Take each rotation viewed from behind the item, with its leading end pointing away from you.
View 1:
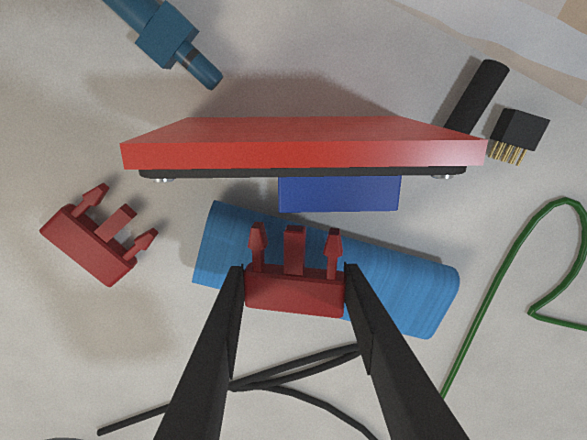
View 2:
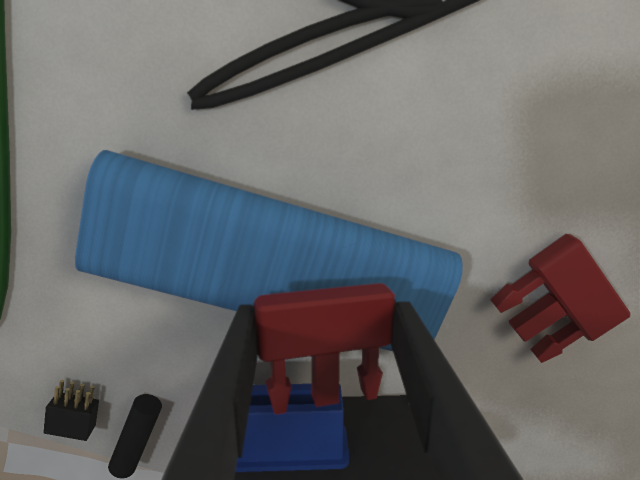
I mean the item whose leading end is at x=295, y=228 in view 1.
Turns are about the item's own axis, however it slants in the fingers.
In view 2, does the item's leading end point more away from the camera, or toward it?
away
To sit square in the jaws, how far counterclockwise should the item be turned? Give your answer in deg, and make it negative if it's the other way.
-12.0
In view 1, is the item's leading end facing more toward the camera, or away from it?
toward
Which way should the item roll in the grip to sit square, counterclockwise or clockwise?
clockwise
